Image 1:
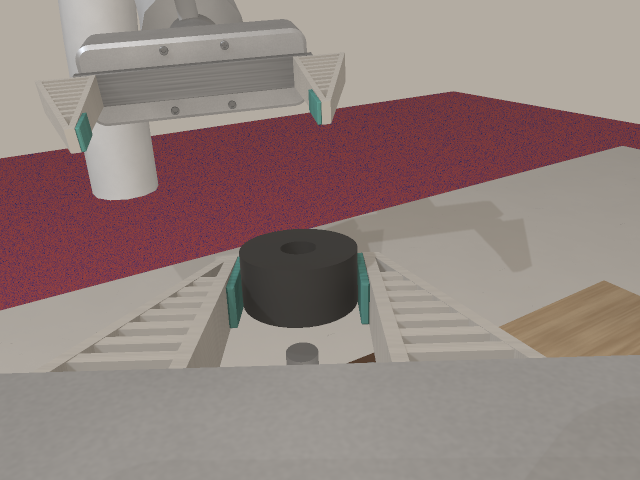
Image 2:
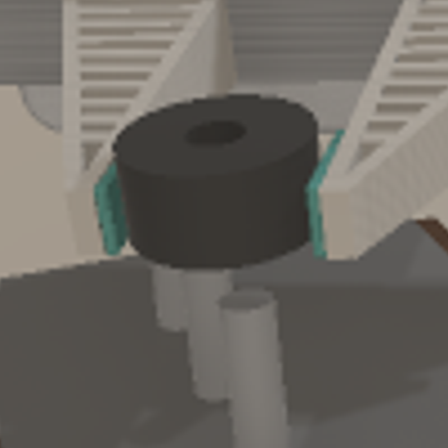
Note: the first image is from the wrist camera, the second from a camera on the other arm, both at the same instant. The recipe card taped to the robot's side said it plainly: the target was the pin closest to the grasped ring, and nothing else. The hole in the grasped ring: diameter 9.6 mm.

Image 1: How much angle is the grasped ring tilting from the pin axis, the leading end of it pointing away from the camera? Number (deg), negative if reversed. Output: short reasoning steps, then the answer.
If it were straight, the grasped ring would be seen about 59° from end-on
It's seen about 64° from end-on
Its upper end leans 64 - 59 = 5° further from the camera, so its leading end points nearer to the camera
Answer: -5
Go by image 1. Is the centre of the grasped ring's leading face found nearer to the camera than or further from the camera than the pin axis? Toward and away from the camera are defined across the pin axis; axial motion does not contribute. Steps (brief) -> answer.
Image 1: leading end at (300, 300), pin at (302, 352)
Image 2: leading end at (228, 225), pin at (246, 299)
Let g be the gap along the axis, d the offset away from image 1's camera, and s the offset to the right in image 1
s ≈ 0.4 mm
In image 1 it looks 13.6 mm out along the axis: 0.8 g + 0.6 d = 13.6
In image 2 it looks 11.6 mm out along the axis: 0.92 g - 0.37 d + 0.1 s = 11.6
Solving: g = 14.1 mm, d = 3.8 mm
Answer: Further
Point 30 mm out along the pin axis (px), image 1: (296, 253)
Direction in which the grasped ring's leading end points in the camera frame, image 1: [0.03, 0.94, 0.34]
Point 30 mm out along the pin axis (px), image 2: (225, 117)
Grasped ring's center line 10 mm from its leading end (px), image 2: (219, 165)
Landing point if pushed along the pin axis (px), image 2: (238, 309)
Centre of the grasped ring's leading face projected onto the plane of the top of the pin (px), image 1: (303, 343)
